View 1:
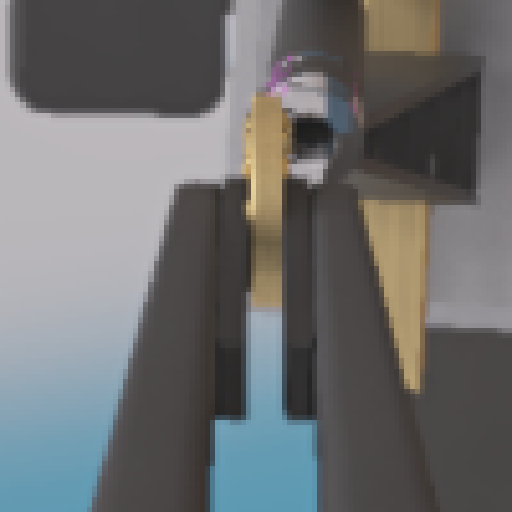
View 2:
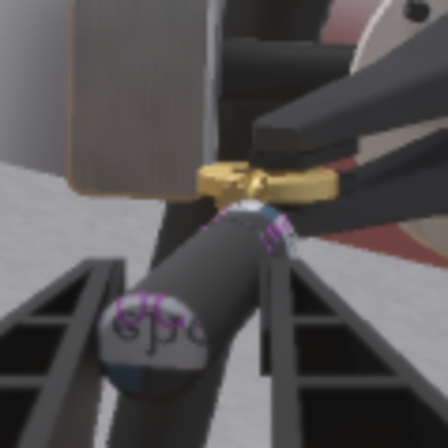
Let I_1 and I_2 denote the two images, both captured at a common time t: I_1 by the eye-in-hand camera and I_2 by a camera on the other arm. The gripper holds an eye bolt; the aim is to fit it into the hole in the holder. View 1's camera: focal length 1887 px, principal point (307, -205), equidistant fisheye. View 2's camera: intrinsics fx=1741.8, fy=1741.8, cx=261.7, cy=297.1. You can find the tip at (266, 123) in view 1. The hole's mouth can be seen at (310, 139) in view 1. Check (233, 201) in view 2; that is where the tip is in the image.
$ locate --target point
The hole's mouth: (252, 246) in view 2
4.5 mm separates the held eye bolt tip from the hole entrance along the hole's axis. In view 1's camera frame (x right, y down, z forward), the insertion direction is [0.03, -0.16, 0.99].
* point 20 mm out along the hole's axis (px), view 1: (301, 223)
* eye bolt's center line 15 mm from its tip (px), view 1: (266, 184)
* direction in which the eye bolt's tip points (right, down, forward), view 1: [-0.02, -0.16, 0.99]
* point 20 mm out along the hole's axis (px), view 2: (287, 210)
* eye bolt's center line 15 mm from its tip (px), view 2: (261, 184)
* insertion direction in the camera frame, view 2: [-0.20, 0.24, -0.95]
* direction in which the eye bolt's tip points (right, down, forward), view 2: [-0.20, 0.18, -0.96]
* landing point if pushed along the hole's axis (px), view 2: (224, 209)
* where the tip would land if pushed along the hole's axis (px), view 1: (269, 106)

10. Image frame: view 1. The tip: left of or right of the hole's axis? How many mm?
left, 4 mm

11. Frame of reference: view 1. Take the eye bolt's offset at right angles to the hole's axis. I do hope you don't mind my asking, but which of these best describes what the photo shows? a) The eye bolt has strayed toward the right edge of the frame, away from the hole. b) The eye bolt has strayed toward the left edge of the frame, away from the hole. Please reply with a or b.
b

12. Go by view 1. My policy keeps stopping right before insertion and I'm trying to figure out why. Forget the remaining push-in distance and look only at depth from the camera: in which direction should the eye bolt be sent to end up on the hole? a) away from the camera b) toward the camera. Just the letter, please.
a

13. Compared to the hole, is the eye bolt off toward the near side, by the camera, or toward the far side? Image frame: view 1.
Toward the near side, 3 mm.

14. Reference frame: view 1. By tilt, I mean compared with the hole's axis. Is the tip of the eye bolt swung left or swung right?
It's swung left.

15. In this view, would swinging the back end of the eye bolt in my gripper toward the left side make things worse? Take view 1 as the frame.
No

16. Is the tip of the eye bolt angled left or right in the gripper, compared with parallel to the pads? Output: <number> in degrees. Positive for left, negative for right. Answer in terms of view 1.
0

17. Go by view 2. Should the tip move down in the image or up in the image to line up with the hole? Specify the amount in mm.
down, 4 mm
